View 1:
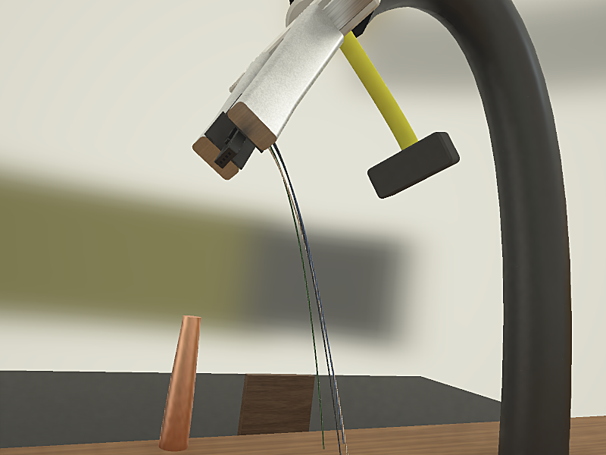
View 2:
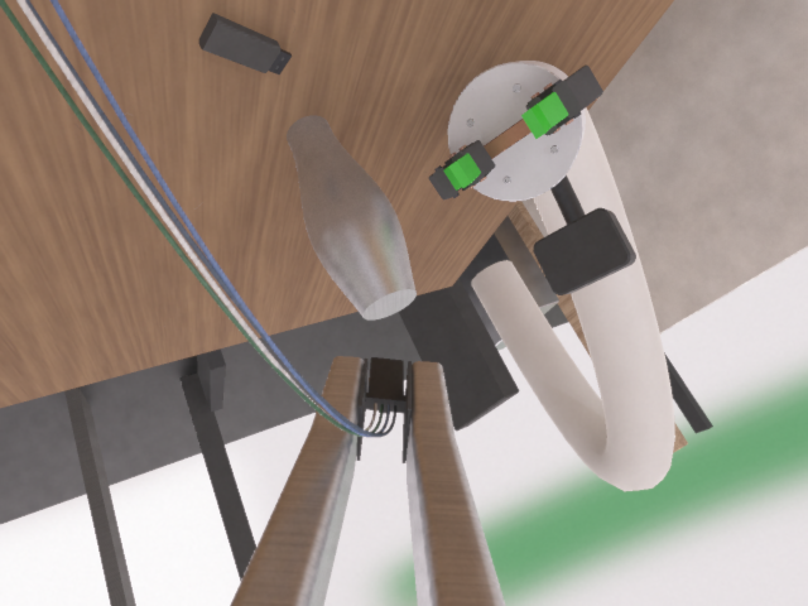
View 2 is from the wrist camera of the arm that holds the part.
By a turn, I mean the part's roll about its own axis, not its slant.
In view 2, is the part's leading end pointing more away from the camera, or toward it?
away
